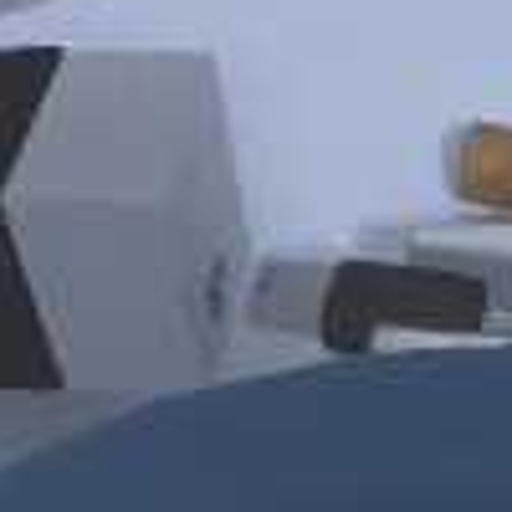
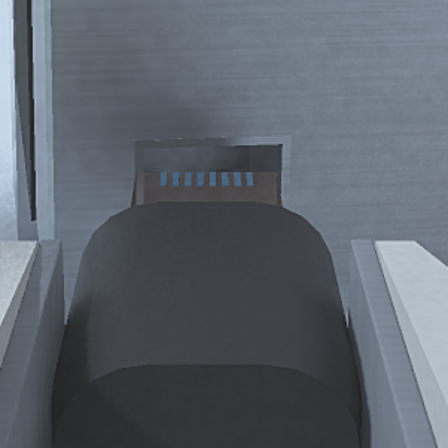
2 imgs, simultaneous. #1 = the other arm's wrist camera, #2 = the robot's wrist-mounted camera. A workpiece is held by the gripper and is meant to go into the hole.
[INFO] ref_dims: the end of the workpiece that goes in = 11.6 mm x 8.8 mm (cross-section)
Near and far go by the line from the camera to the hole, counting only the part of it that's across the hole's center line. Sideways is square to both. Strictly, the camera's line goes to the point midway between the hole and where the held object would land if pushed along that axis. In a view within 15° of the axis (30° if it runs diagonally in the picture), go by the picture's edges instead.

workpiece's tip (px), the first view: (256, 292)
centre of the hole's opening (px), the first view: (215, 286)
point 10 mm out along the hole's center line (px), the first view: (268, 288)
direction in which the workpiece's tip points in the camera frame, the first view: [-0.98, -0.14, 0.12]
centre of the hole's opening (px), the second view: (213, 185)
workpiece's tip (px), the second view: (206, 208)
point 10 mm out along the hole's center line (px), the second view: (232, 225)
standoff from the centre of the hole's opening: 0.8 cm
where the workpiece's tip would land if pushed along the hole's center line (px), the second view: (191, 176)
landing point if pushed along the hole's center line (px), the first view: (212, 290)
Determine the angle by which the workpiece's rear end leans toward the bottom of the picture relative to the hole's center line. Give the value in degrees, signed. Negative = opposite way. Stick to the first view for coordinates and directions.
6
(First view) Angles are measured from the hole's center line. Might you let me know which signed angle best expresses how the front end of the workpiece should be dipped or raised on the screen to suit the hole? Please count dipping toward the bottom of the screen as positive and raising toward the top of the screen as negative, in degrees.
+6°
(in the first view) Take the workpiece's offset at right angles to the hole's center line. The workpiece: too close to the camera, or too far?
Too close
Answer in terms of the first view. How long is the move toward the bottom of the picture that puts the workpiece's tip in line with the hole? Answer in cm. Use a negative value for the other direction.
-0.1
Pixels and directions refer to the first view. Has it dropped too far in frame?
Yes
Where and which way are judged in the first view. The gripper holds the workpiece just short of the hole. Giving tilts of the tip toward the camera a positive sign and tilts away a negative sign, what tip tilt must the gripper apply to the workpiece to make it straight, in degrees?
+7°
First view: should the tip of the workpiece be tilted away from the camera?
no
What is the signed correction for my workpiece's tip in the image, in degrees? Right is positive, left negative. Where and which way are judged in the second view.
-8°
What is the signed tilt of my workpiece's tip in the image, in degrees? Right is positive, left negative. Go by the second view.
8°
